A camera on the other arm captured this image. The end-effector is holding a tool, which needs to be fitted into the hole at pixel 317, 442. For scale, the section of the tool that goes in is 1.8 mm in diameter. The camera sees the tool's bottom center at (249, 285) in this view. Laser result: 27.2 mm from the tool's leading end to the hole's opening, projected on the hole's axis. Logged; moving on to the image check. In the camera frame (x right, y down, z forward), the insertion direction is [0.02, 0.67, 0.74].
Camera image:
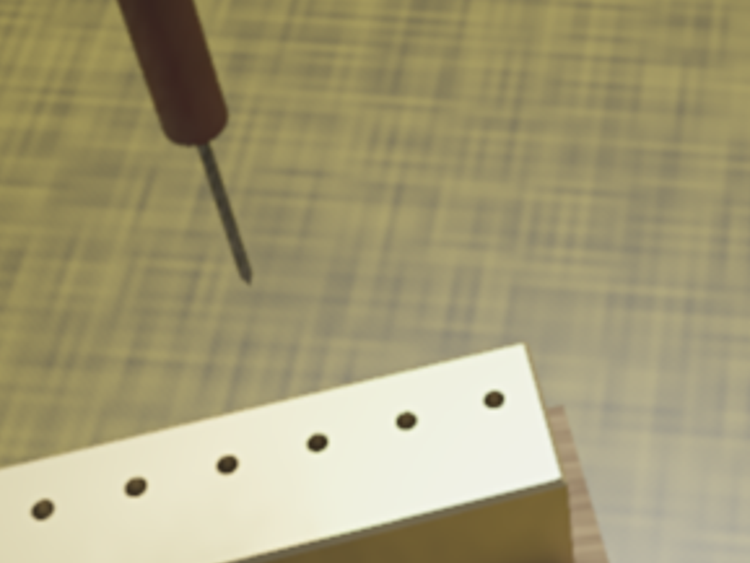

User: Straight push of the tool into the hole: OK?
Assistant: Not yet. Swing the tool's rear end 2° away from the camera, pivoting on its bottom. Move the tool 3.4 mm right and 9.9 mm towards the camera. Then push it straight in.
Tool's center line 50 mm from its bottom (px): (173, 53)
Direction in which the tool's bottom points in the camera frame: [0.03, 0.63, 0.77]
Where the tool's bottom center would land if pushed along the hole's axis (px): (279, 393)
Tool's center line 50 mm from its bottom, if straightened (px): (181, 37)
